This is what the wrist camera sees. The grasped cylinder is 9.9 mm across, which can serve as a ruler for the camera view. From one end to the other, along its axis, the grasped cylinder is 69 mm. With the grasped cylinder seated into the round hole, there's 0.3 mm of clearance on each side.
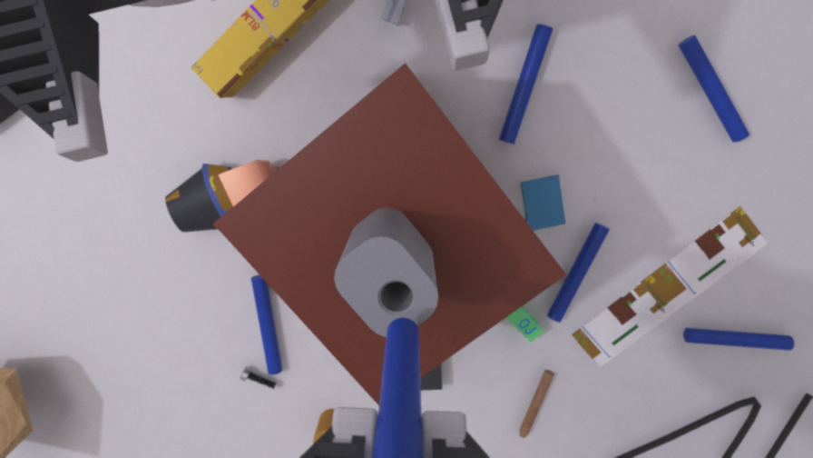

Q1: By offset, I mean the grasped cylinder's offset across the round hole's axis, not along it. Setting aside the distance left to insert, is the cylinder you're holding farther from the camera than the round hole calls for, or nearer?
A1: Farther
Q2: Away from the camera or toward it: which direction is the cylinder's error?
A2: Away from the camera.
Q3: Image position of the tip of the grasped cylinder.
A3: [403, 332]
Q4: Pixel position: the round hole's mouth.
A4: [396, 297]
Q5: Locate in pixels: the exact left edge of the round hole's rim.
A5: [380, 297]
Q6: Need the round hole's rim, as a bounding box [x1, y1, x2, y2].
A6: [380, 282, 412, 312]
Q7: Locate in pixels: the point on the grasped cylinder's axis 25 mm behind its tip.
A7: [401, 375]
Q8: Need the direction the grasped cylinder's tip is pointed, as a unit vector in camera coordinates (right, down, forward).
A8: [0.01, -0.25, 0.97]
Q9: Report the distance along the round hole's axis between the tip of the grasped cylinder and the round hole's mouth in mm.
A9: 11.2 mm
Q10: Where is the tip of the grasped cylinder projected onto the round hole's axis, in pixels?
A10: [395, 311]
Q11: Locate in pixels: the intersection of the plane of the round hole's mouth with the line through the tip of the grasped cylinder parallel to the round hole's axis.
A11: [403, 317]
